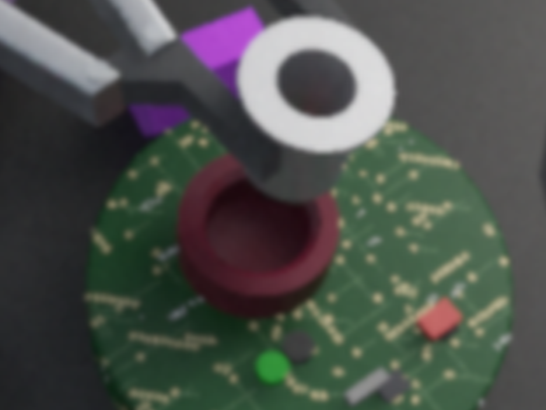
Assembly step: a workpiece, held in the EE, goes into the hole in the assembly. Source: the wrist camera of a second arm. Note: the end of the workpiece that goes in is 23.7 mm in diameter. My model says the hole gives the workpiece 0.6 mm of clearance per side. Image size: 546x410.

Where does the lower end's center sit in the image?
(292, 154)
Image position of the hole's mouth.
(259, 220)
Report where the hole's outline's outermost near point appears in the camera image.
(251, 268)
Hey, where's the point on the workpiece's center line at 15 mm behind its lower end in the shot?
(304, 119)
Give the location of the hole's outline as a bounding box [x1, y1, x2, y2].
[205, 172, 312, 269]
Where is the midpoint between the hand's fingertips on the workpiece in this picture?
(326, 127)
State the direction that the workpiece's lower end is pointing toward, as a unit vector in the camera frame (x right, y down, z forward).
[-0.13, 0.48, 0.87]
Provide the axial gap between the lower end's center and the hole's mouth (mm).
17.1
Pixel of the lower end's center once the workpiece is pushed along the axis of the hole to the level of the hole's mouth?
(286, 189)
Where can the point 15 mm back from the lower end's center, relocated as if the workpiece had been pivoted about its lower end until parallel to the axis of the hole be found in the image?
(298, 120)
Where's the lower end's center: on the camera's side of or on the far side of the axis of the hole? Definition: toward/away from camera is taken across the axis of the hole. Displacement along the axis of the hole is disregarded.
far side
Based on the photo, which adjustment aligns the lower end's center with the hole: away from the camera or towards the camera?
towards
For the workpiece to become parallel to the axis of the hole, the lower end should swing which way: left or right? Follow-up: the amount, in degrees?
5 degrees right
